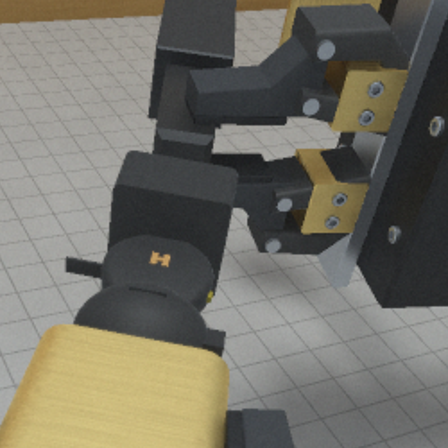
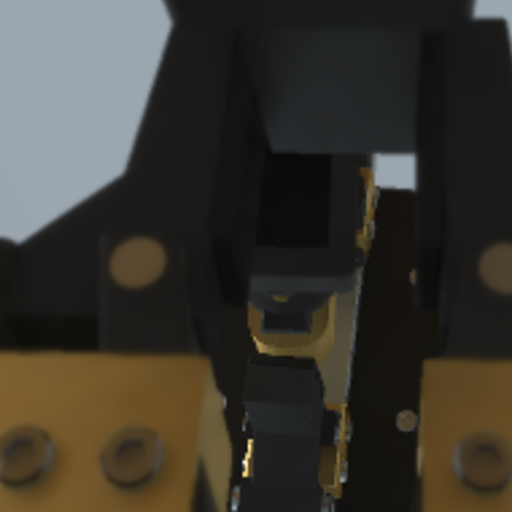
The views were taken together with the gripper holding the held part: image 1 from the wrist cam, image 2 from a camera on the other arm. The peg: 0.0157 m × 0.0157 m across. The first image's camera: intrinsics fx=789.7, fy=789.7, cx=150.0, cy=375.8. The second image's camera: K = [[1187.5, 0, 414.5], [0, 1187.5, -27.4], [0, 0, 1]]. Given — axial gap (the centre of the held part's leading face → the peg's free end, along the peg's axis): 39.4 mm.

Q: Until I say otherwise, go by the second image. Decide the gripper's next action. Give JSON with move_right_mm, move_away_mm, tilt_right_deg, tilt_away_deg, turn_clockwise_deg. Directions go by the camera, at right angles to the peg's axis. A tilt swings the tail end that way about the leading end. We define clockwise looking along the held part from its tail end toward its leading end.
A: {"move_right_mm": 11.3, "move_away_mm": -3.0, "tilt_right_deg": 1, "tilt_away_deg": -5, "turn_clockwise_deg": 0}
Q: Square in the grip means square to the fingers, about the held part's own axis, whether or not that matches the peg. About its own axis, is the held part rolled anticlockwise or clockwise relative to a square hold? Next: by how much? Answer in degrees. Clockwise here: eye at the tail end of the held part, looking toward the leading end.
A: Clockwise, 5°
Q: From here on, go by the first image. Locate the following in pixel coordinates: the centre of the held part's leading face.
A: x=175, y=207
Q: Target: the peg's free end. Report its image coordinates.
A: x=180, y=162
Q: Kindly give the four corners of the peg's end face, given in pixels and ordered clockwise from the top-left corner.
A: x=161, y=139, x=206, y=145, x=199, y=184, x=156, y=178
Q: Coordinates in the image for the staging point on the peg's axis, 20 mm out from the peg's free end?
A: x=175, y=204
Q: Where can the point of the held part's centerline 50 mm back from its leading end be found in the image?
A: x=136, y=355
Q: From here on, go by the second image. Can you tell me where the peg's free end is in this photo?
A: x=346, y=93
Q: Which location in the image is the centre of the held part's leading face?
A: x=274, y=190
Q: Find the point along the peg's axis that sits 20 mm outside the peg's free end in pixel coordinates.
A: x=351, y=150
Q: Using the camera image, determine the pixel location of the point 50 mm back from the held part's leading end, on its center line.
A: x=290, y=251
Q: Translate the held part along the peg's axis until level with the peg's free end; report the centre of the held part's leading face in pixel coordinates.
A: x=244, y=89
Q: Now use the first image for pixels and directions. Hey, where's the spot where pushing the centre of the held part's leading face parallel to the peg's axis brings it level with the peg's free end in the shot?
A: x=185, y=121
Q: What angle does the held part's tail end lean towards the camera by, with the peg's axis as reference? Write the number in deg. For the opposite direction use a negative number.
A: 2
